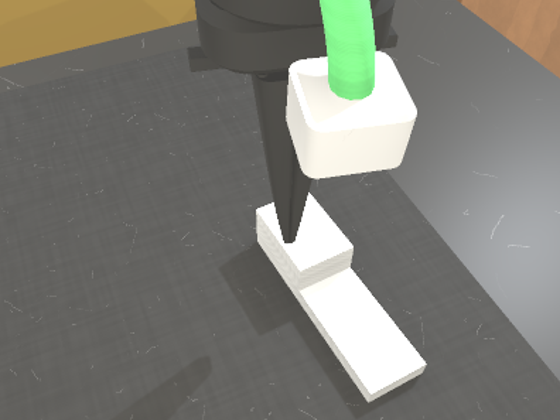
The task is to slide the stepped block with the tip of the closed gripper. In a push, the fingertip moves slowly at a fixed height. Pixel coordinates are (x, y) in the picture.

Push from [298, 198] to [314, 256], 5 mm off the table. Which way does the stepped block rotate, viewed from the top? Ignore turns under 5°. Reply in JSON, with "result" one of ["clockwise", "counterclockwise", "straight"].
{"result": "straight"}
